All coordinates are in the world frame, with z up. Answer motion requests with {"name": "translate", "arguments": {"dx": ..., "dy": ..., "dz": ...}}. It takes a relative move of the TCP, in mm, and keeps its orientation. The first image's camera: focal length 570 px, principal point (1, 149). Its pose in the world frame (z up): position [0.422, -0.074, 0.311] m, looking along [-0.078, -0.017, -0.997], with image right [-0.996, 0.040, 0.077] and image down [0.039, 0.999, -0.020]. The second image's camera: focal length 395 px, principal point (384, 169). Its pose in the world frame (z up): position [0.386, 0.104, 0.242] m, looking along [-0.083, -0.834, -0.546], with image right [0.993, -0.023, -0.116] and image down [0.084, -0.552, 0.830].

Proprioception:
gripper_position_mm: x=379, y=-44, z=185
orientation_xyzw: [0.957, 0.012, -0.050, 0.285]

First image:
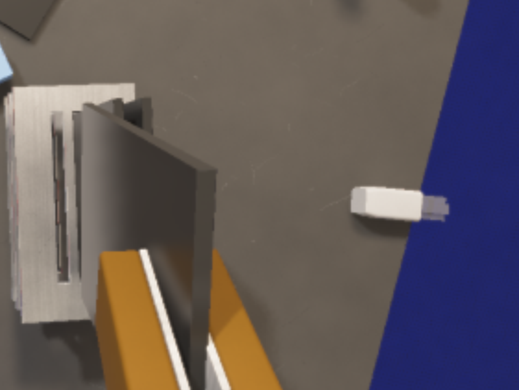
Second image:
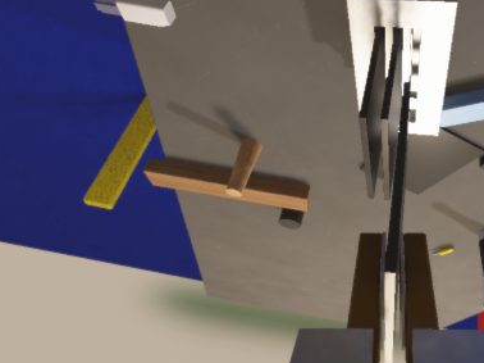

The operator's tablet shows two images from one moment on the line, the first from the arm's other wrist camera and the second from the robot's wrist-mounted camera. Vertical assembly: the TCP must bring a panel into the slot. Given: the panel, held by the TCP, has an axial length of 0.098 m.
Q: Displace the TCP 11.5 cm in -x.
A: {"name": "translate", "arguments": {"dx": -115, "dy": 0, "dz": 0}}
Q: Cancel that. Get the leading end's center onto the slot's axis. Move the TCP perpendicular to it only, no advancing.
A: {"name": "translate", "arguments": {"dx": 1, "dy": 1, "dz": 0}}
